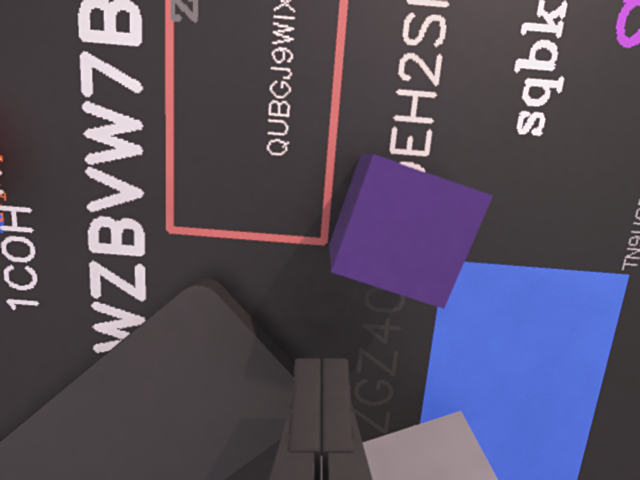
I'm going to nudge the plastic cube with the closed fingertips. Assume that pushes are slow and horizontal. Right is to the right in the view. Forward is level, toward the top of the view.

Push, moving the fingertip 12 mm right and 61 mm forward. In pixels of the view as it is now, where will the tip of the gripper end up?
(361, 196)

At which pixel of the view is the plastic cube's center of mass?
(398, 223)

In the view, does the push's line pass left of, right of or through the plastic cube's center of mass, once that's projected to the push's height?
Left of it

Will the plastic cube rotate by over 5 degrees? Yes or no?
Yes

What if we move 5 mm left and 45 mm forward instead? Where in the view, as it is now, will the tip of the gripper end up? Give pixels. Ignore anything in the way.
(306, 247)

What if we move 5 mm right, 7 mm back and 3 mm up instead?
(337, 398)

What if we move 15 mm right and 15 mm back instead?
(364, 413)

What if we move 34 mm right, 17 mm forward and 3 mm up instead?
(424, 335)

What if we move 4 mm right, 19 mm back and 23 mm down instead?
(332, 386)
